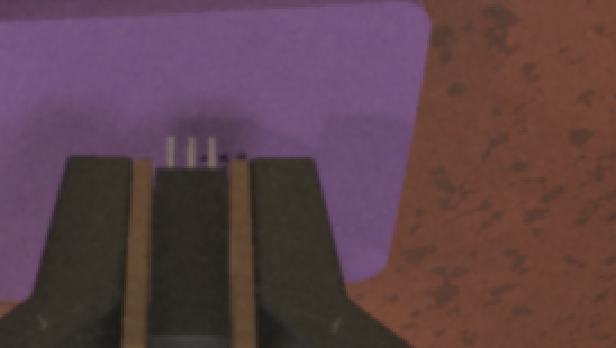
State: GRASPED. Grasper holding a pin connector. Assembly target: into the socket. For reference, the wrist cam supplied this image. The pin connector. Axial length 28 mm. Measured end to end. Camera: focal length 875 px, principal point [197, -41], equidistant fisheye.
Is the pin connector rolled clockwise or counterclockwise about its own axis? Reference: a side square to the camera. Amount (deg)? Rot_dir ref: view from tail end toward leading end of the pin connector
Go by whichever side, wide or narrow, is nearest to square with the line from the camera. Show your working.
Across its leading end, its midline runs from [168, 145] to [214, 146]
Square to the camera, that would run from [168, 145] to [214, 146]
So it's rolled about 0°
Answer: 0°
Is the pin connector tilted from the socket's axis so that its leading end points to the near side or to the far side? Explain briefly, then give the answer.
If it were straight, the pin connector would be seen about 46° from end-on
It's seen about 51° from end-on
Its tail end leans 51 - 46 = 5° to the far side, so its leading end points to the near side
Answer: Near side
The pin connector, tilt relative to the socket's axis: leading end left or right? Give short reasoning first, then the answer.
Leading end at [191, 145]
20 mm back along its center line: [190, 283]
If it were straight, that would be at [199, 273]
The difference has a component of 10.6 px left
At about 9.05 px/mm, that's 10.6 / 9.05 = 1.2 mm
Its tail end leans asin(1.2 / 20) = 3° that way, so its leading end points right
Answer: Right
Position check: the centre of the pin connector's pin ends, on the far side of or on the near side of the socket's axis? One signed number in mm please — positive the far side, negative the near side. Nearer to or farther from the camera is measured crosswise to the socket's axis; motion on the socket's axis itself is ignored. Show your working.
Leading end at [191, 145], socket at [224, 164]
Gap along the axis ≈ 6.9 mm
Pushed straight in, it lands at [189, 108]
Its miss has a component of 58.0 px to the near side
Scale that way ≈ 5.15 px/mm
Offset = 58.0 / 5.15 = 11.3 mm
Answer: -11.3
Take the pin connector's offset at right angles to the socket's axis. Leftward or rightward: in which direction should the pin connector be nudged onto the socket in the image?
Rightward
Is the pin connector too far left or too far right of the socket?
left
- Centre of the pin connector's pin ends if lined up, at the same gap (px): [228, 200]
